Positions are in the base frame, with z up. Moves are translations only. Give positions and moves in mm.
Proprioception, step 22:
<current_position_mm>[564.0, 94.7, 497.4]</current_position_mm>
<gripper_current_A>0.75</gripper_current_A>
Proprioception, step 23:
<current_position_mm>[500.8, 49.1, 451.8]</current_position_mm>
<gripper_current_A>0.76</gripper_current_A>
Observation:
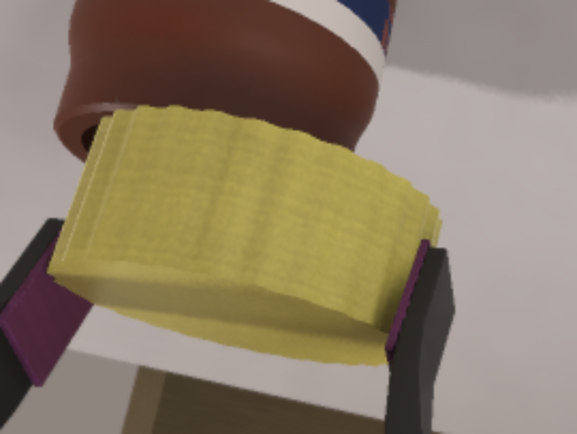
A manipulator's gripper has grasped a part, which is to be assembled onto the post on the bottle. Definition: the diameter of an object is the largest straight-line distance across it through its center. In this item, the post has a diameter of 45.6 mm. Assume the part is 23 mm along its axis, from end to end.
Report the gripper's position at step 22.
[564.0, 94.7, 497.4]

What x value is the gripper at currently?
500.8

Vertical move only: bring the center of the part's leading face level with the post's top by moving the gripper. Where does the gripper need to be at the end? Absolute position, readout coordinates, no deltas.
[500.8, 49.1, 446.2]
